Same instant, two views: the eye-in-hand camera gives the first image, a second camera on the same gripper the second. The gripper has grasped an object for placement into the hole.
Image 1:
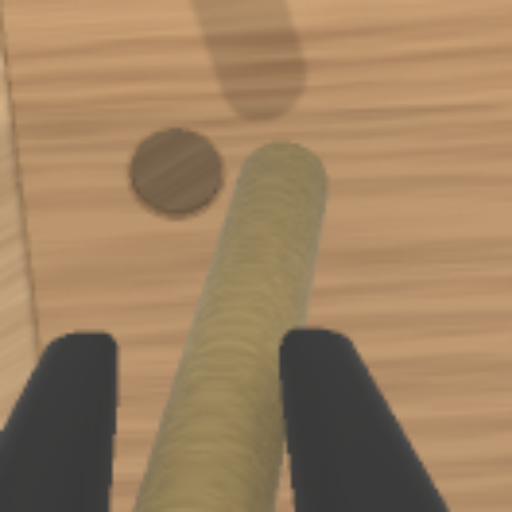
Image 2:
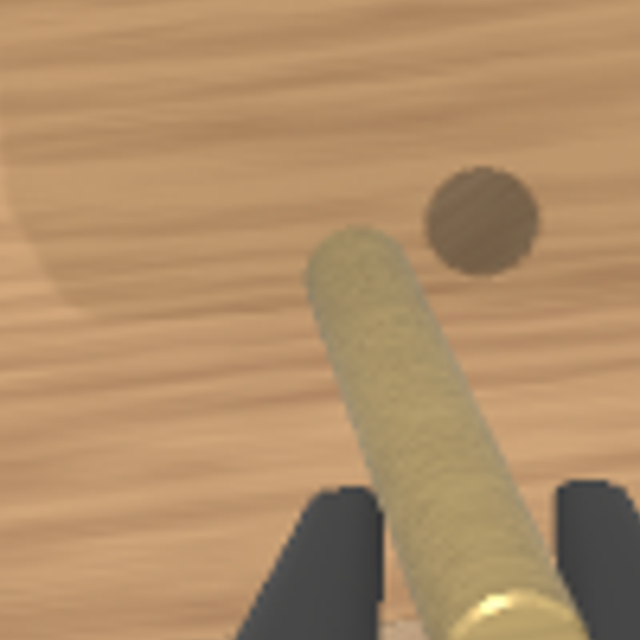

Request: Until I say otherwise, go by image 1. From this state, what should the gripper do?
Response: Swing the object's rear end 5.7° right, pivoting on its tip. Move the object 8.8 mm left and 1.9 mm to the far side. Then push it straight in.

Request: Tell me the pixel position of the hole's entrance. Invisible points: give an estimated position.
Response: (175, 173)

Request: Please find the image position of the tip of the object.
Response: (283, 182)

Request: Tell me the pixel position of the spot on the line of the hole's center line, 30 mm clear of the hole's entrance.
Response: (156, 323)

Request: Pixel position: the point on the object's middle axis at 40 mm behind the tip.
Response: (226, 419)

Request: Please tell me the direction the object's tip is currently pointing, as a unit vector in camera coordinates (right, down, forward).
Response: [0.15, -0.24, 0.96]

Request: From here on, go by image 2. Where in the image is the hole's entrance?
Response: (483, 226)

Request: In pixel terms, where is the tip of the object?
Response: (357, 276)

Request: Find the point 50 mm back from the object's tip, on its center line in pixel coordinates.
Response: (465, 540)

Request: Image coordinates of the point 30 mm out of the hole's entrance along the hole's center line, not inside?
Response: (509, 359)

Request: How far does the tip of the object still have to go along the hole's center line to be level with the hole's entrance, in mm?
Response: 6.3 mm

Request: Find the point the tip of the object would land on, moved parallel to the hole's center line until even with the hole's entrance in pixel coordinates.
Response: (355, 251)

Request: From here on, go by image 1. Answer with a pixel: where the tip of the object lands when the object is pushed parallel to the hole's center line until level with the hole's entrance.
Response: (282, 156)
